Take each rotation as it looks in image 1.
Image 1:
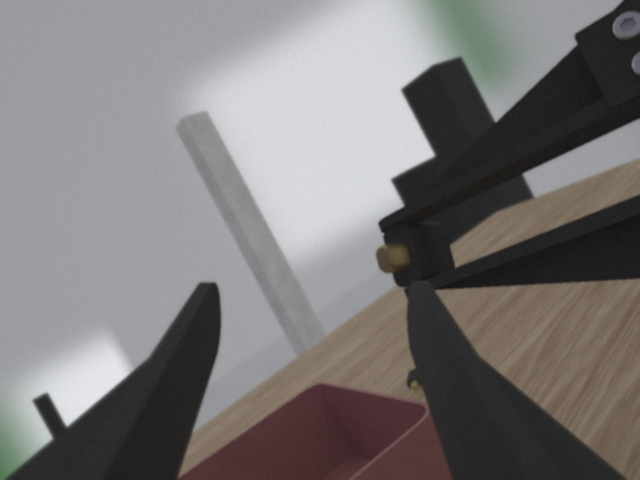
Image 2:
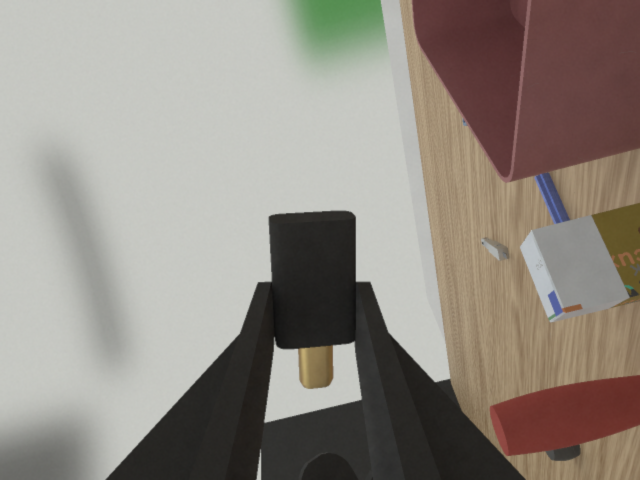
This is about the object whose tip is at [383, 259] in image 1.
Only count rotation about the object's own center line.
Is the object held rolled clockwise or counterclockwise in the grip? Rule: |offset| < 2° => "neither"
clockwise
